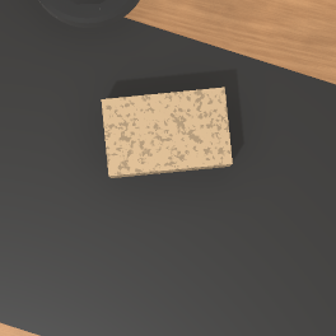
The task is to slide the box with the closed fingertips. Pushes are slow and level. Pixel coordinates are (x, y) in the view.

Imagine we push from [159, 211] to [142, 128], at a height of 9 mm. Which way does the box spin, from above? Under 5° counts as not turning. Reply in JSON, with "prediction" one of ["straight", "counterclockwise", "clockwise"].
{"prediction": "clockwise"}
